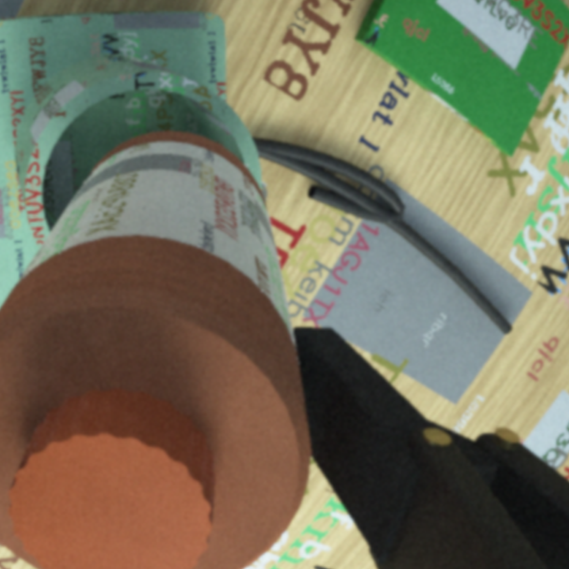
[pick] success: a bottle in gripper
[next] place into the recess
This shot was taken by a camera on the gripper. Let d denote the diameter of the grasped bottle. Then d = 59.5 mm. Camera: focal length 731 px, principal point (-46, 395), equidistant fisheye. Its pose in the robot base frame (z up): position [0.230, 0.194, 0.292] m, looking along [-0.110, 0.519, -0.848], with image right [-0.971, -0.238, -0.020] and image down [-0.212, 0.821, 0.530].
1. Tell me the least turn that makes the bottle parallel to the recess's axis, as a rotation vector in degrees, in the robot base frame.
[4, -17, 0]
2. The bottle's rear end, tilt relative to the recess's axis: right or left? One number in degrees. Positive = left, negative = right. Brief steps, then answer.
Leading end at (172, 224)
50 mm back along its center line: (161, 285)
If it were straight, that would be at (222, 291)
The difference has a component of 58.3 px left
At about 3.83 px/mm, that's 58.3 / 3.83 = 15.2 mm
Its rear end leans asin(15.2 / 50) = 18° that way, so its leading end points right
Final answer: 18
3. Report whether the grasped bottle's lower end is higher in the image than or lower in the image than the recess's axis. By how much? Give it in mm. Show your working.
Leading end at (172, 224), recess at (147, 193)
Gap along the axis ≈ 10.8 mm
Pushed straight in, it lands at (164, 214)
Its miss has a component of 19.4 px down in the image
Scale that way ≈ 3.0 px/mm
Offset = 19.4 / 3.0 = 6.5 mm
Final answer: 6.5 mm lower
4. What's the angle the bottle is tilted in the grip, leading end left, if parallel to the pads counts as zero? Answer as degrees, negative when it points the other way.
-18
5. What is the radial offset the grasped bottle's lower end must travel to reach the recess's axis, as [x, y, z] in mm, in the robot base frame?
[7.7, -4.8, 0.0]
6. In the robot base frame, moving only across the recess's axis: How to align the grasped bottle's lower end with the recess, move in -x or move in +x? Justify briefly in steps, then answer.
Move right ≈ -6.3 mm, along [-0.97, -0.24, 0.00]
Move down in the image ≈ -6.5 mm, along [-0.24, 0.97, 0.00]
x: -6.3 × -0.97 + -6.5 × -0.24 = 7.7 mm
Final answer: +x
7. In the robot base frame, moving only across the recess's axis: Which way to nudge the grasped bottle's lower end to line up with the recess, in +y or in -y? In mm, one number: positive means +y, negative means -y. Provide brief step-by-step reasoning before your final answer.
Move right ≈ -6.3 mm, along [-0.97, -0.24, 0.00]
Move down in the image ≈ -6.5 mm, along [-0.24, 0.97, 0.00]
y: -6.3 × -0.24 + -6.5 × 0.97 = -4.8 mm
Final answer: -4.8
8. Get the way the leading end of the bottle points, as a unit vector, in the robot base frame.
[-0.29, -0.08, -0.95]
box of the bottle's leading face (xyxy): [85, 137, 261, 307]
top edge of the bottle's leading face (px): (182, 137)
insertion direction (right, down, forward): [0.02, -0.53, 0.85]
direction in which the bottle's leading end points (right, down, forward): [0.32, -0.50, 0.80]
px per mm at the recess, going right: 3.1
